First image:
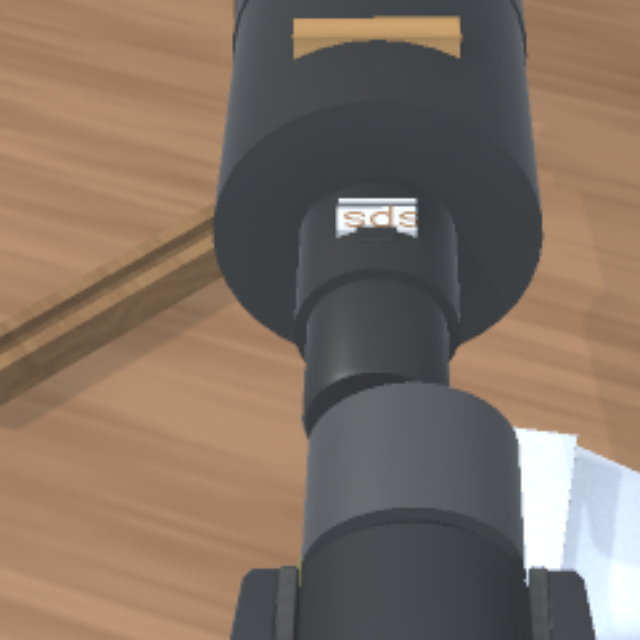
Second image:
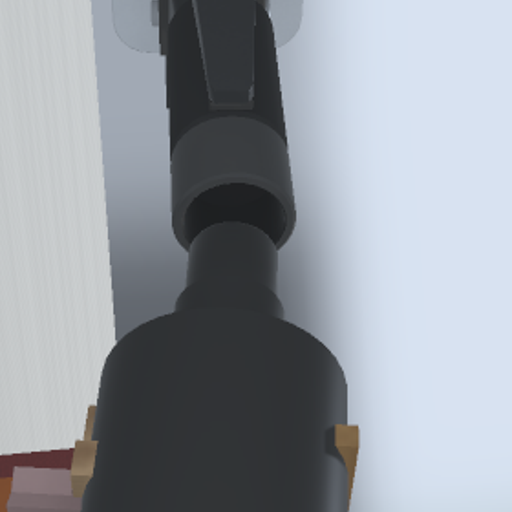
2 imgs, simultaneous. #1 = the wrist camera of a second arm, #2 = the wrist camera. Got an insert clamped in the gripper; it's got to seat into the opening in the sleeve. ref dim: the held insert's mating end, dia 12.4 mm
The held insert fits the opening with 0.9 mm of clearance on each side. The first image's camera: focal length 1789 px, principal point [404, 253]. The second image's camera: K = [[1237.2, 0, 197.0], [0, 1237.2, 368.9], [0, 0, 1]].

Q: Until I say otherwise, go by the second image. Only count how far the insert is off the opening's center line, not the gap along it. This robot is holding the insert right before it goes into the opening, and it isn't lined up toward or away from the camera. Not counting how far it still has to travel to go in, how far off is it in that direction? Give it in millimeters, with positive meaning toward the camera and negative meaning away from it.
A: -3 mm

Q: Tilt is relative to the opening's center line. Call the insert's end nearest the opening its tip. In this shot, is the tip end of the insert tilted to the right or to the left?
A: It's tilted to the right.

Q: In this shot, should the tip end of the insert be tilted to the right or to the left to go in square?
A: It should be tilted to the left.
